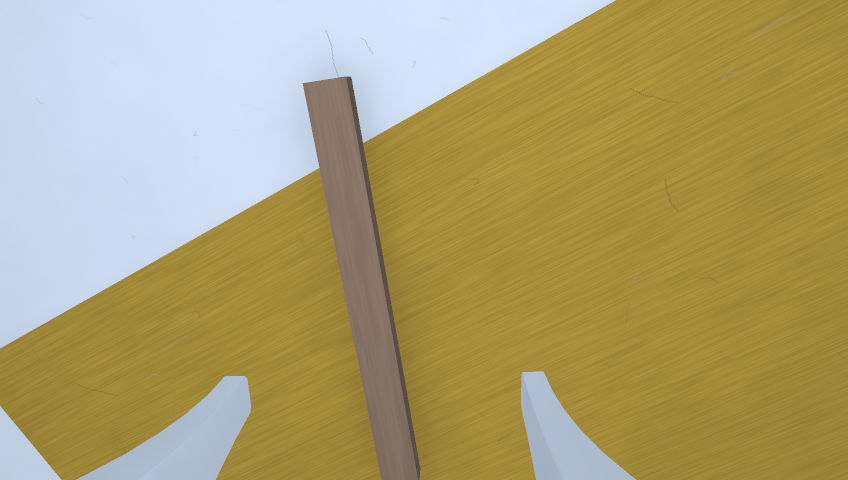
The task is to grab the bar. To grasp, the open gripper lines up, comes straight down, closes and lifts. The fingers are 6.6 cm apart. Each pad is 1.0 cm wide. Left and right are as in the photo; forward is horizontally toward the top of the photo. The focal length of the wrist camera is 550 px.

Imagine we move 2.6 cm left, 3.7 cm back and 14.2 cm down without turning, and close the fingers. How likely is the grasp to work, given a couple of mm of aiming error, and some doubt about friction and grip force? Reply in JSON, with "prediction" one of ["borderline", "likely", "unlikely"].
{"prediction": "borderline"}

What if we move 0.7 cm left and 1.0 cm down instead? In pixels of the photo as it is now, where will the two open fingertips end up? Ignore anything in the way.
[236, 372] and [489, 368]
